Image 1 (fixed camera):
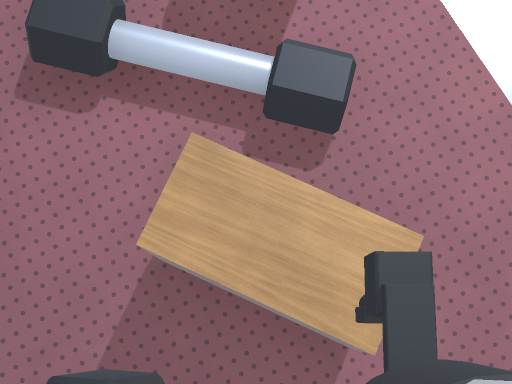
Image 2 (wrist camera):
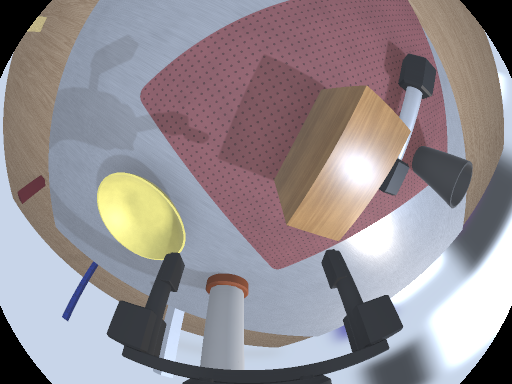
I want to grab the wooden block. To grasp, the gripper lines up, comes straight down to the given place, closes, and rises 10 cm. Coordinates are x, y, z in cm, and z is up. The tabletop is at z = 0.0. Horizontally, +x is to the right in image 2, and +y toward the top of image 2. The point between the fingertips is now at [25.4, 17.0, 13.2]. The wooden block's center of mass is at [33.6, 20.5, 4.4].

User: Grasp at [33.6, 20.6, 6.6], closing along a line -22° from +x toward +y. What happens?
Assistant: It's held firmly, and lifts cleanly.
